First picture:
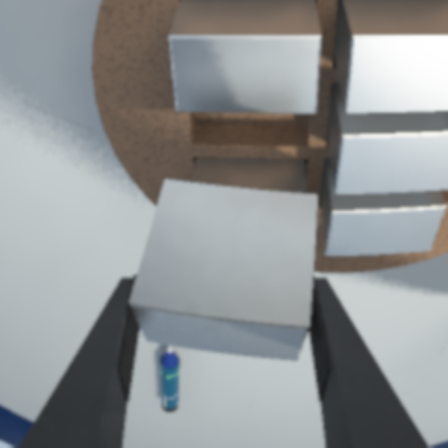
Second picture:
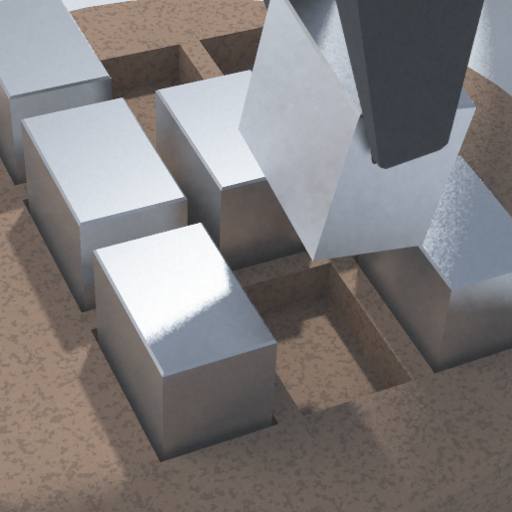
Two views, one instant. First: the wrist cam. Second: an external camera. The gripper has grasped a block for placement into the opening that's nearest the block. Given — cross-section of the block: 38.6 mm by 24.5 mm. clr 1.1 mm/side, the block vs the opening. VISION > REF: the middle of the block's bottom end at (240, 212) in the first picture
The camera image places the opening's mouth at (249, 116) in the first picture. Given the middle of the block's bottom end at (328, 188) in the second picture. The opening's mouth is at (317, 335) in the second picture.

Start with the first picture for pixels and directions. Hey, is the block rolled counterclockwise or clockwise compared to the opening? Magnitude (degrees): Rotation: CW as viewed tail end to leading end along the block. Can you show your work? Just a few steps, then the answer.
Across its leading end, its midline runs from (171, 204) to (310, 219)
Matched to the opening, that would run from (172, 205) to (310, 217)
So it's rolled about 2° clockwise
So: 2° clockwise
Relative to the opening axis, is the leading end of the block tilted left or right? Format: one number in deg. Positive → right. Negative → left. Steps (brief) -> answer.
Leading end at (240, 212)
30 mm back along its center line: (223, 313)
If it were straight, that would be at (233, 306)
The difference has a component of 9.7 px left
At about 4.34 px/mm, that's 9.7 / 4.34 = 2.2 mm
Its tail end leans asin(2.2 / 30) = 4° that way, so its leading end points right
So: 4
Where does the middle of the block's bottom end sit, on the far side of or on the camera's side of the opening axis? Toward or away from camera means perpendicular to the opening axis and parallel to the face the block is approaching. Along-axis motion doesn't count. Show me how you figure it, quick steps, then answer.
The first picture: leading end at (240, 212), opening at (249, 116)
The second picture: leading end at (328, 188), opening at (317, 335)
Let g be the gap along the axis, d the offset away from the first picture's camera, and s the offset to the right in the first picture
s ≈ -0.8 mm
In the first picture it looks 26.4 mm out along the axis: 0.62 g + 0.79 d = 26.4
In the second picture it looks -0.8 mm across the axis (right is positive): 0.89 d - 0.45 s = -0.8
Solving: g = 44.2 mm, d = -1.3 mm
So: camera's side
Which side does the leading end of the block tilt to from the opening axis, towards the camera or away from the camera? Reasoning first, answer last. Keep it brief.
If it were straight, the block would be seen about 49° from end-on
It's seen about 57° from end-on
Its tail end leans 57 - 49 = 8° away from the camera, so its leading end points towards the camera
So: towards
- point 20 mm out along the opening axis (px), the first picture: (247, 156)
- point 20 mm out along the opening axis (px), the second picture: (323, 271)
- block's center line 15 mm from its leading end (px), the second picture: (346, 131)
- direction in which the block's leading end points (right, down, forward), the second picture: [-0.27, 0.65, 0.71]
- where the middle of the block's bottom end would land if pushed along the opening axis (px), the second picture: (313, 339)
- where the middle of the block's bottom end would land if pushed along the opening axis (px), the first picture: (247, 112)
